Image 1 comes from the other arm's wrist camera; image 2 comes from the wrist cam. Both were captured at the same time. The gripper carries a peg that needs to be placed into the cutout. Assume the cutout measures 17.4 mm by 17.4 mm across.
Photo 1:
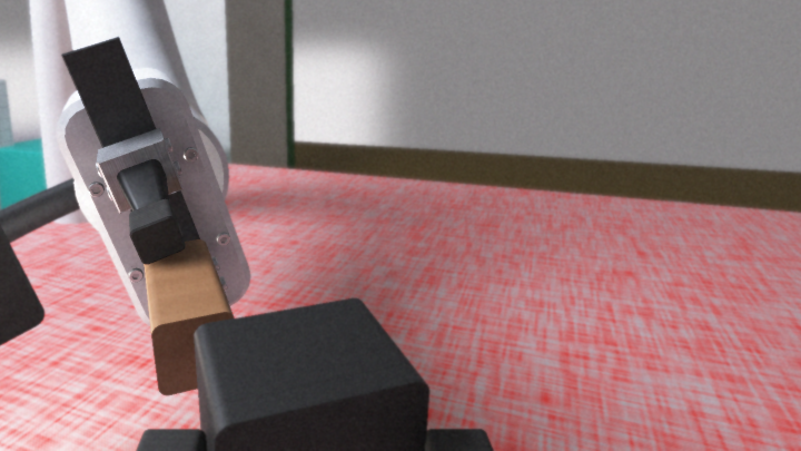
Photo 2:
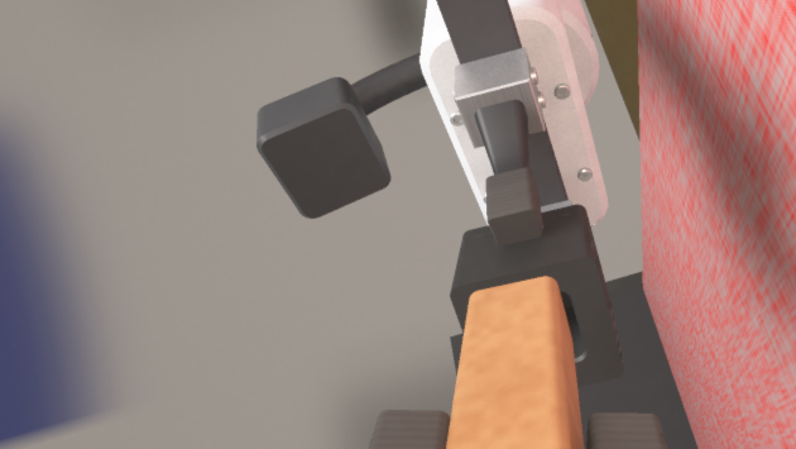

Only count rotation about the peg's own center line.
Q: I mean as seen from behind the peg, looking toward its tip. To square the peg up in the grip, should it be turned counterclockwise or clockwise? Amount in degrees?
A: clockwise, 15°
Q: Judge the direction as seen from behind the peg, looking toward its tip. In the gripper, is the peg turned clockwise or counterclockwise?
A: counterclockwise
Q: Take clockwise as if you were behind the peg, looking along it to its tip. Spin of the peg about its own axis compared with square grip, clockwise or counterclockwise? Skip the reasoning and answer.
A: counterclockwise
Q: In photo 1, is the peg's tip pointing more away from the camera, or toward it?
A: toward
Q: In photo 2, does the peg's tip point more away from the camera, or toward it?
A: away
